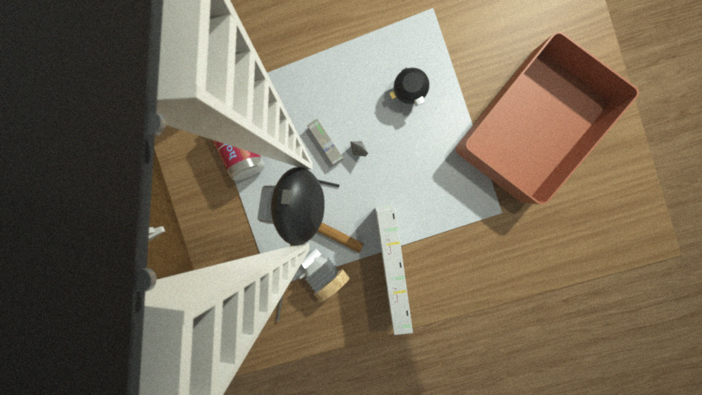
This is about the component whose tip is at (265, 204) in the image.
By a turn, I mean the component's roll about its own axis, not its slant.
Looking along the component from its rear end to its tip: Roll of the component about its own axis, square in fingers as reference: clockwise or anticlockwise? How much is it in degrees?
Clockwise, 11°
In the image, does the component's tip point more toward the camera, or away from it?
Away
